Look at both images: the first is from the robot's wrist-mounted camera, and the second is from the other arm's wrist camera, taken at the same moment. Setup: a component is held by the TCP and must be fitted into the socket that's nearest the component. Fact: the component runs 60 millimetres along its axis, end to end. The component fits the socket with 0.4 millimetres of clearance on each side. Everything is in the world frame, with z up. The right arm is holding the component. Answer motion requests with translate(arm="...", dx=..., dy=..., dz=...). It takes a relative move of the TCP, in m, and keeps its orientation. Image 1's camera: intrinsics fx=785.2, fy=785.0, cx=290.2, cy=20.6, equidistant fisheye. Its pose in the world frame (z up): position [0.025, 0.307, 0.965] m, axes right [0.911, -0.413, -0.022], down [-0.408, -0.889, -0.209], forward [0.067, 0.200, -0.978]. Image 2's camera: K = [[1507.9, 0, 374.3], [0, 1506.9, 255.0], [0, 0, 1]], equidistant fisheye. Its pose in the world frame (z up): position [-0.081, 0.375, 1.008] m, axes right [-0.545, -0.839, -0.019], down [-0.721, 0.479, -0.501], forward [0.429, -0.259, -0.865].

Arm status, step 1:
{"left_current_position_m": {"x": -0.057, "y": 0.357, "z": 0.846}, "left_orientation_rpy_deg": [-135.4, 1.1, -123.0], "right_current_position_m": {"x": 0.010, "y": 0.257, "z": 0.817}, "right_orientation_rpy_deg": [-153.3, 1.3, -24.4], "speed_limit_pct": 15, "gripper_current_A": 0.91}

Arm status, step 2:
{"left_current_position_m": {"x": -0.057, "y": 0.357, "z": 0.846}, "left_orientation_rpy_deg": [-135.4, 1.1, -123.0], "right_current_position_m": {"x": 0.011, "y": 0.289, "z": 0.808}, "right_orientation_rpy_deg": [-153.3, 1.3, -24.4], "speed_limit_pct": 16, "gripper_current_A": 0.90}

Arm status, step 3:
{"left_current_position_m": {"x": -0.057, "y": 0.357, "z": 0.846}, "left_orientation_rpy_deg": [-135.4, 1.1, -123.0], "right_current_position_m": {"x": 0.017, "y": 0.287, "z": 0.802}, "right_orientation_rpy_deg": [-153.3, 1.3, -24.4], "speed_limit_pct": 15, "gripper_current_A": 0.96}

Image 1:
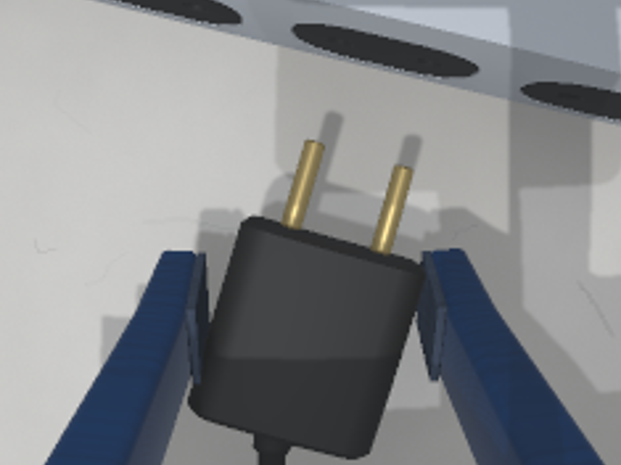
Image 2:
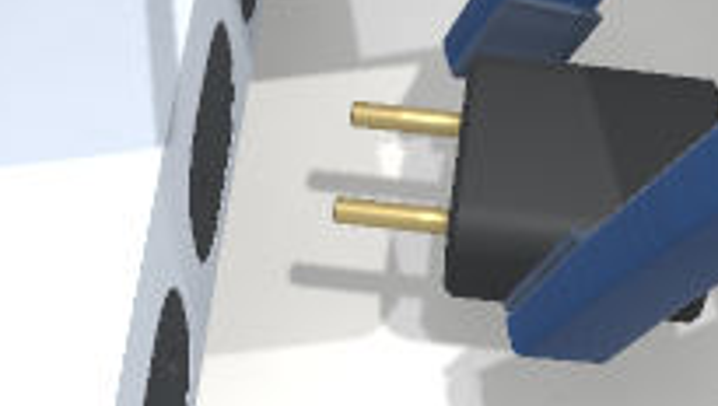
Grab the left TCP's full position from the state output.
{"x": -0.057, "y": 0.357, "z": 0.846}
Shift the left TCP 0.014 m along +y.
translate(arm="left", dx=0.000, dy=0.014, dz=0.000)
